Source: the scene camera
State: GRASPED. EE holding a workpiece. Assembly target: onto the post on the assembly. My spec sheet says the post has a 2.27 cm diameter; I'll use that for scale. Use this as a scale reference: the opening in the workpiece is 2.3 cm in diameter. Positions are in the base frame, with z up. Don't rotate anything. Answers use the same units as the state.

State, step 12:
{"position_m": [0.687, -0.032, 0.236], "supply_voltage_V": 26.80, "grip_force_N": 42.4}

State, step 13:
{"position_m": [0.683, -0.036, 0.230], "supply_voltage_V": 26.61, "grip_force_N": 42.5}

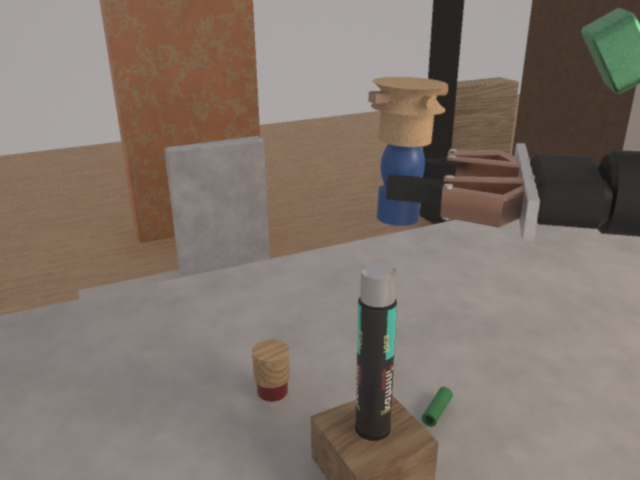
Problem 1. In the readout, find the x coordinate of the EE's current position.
0.683 m

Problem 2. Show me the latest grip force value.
42.5 N

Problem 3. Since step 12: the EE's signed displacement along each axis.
[-0.004, -0.004, -0.006]
